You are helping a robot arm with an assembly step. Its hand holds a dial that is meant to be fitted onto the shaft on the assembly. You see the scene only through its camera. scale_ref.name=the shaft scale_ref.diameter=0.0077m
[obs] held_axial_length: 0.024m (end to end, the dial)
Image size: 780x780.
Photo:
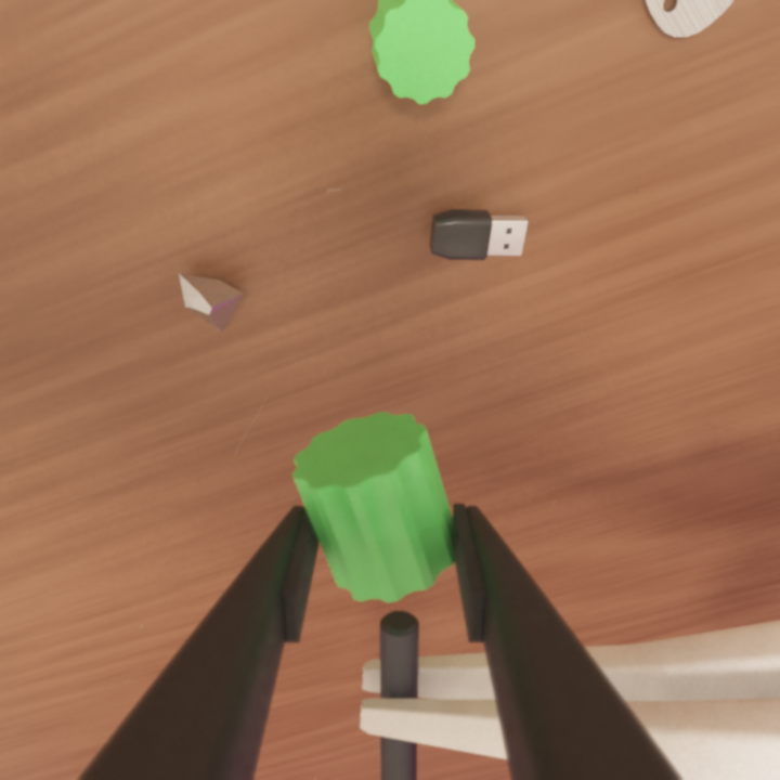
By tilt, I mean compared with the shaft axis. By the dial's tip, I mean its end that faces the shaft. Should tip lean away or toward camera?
toward

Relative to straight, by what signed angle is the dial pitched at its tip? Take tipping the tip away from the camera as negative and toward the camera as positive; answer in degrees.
-7°

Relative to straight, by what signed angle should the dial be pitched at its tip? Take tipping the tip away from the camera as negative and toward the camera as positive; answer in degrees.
+7°

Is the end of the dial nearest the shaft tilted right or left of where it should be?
right

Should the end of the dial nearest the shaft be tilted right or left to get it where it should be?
left

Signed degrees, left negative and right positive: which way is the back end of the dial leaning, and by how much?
-16°

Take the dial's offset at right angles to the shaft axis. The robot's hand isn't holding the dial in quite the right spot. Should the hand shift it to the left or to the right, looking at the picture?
It should shift it to the right.
